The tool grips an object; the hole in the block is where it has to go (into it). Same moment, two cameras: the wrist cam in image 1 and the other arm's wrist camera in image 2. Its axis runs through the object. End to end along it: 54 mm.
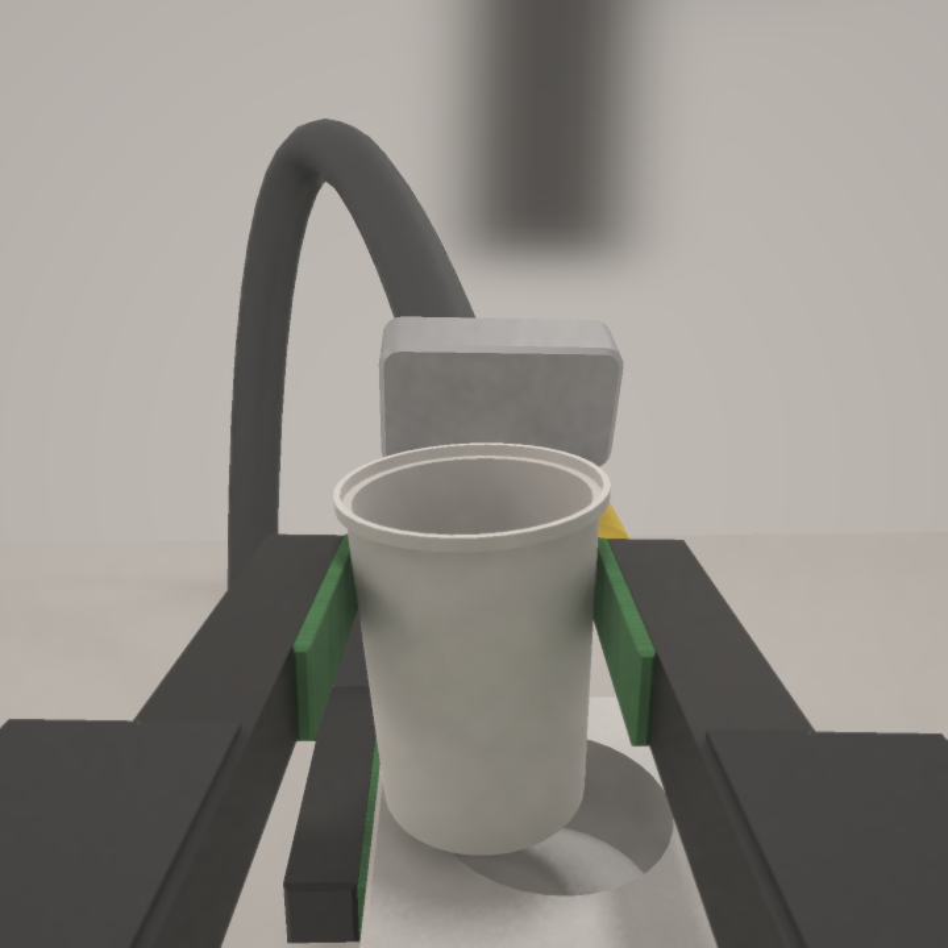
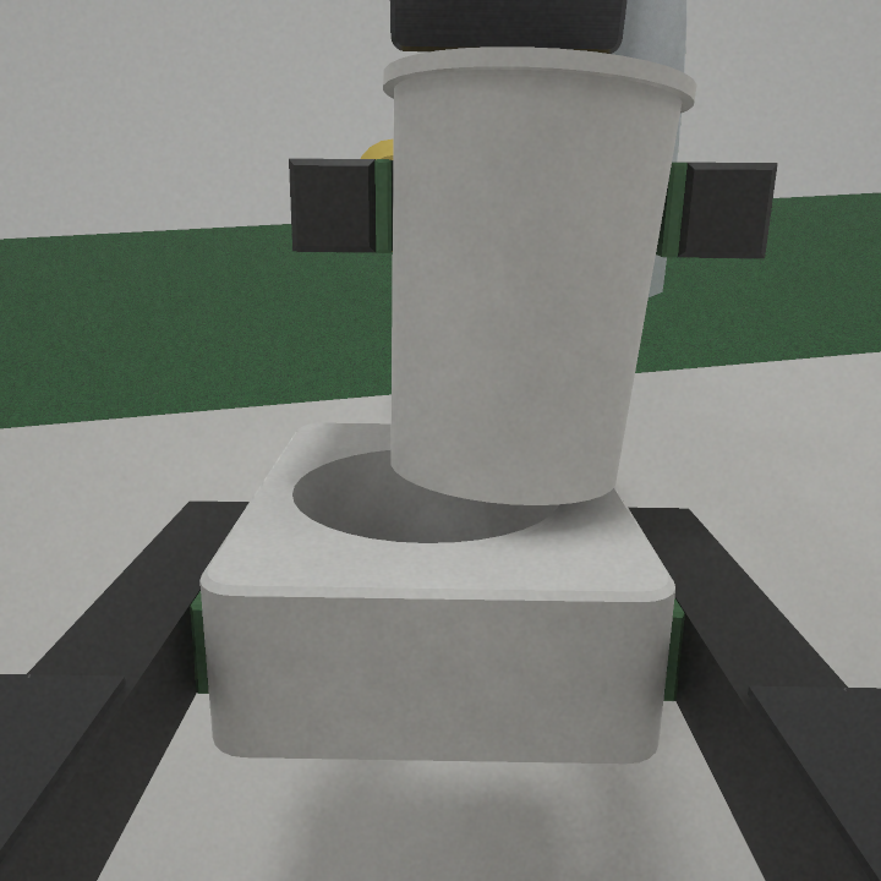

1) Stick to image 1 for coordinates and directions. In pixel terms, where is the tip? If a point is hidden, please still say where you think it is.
[484, 780]

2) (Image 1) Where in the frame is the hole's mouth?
[550, 803]

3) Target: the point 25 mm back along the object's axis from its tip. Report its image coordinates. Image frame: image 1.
[478, 652]

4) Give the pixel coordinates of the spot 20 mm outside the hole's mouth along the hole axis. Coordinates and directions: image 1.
[555, 700]

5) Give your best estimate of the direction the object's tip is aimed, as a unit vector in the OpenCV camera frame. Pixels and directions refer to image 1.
[0.04, 0.95, 0.31]

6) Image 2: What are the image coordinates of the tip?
[502, 467]

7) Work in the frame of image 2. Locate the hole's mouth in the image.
[427, 488]

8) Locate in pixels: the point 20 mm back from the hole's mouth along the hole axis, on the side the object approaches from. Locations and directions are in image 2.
[428, 361]

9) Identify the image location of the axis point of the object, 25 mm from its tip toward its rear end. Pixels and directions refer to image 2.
[517, 301]

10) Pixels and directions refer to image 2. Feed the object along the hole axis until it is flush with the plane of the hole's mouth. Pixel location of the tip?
[501, 491]

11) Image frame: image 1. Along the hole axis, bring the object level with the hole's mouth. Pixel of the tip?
[483, 799]

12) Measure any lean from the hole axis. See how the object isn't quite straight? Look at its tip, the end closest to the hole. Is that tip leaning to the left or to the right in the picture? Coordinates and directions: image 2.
Left

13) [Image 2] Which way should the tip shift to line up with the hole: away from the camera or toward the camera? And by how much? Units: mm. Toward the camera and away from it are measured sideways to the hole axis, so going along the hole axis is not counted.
Away, 1 mm

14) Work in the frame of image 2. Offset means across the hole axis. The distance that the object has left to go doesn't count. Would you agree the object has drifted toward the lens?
Yes

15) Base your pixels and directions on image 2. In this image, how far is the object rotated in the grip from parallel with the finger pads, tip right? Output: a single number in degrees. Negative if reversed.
-3

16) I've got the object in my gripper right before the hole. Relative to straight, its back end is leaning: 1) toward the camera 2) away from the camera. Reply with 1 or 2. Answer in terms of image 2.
2

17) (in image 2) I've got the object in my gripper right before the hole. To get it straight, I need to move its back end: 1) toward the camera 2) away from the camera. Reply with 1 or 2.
1

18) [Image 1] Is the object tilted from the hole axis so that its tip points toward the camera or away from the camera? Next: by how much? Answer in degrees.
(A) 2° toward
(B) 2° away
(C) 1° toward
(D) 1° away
B
